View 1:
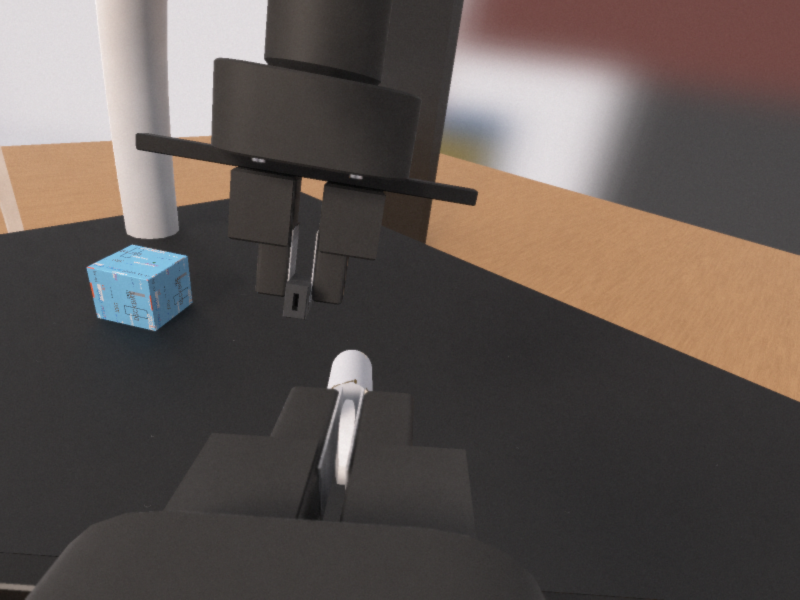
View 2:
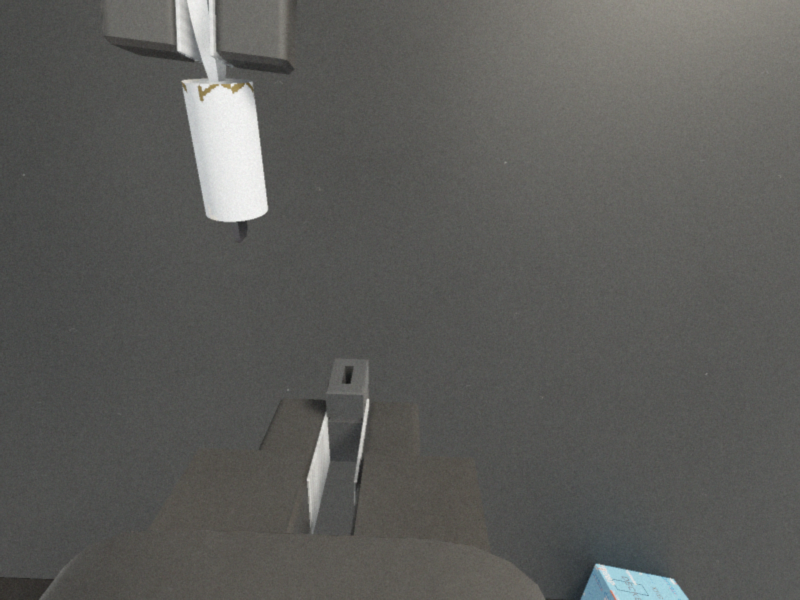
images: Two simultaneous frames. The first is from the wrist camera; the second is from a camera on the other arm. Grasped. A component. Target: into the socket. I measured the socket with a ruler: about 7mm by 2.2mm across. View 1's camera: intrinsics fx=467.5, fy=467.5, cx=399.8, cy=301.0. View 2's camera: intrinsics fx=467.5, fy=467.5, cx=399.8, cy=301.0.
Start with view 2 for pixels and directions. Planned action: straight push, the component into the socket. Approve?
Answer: Not yet. Shift the component 0.0215 m right and 0.0164 m towards the camera. Then push it straight in.

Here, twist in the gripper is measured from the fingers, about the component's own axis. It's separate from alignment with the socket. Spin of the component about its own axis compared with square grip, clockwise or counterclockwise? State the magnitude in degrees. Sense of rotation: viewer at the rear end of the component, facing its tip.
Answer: Clockwise, 4 degrees
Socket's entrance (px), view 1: [295, 302]
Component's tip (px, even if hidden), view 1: [352, 362]
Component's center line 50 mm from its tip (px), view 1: [345, 439]
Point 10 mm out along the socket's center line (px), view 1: [291, 308]
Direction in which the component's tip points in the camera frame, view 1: [-0.06, -0.23, 0.97]
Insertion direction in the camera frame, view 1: [-0.06, -0.23, 0.97]
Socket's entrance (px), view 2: [347, 374]
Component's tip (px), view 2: [241, 239]
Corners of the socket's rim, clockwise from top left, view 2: [345, 365], [353, 366], [350, 383], [341, 383]
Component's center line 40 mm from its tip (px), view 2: [211, 42]
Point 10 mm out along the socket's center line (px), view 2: [346, 340]
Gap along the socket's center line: 0.0304 m
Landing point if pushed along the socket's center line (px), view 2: [258, 347]
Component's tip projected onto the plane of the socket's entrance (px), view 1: [355, 335]

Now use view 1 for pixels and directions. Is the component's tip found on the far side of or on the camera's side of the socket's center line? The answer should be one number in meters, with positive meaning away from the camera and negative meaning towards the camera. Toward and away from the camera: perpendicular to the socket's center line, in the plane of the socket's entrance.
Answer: 0.0056

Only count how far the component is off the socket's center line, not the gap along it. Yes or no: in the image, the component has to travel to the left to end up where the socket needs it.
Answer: Yes
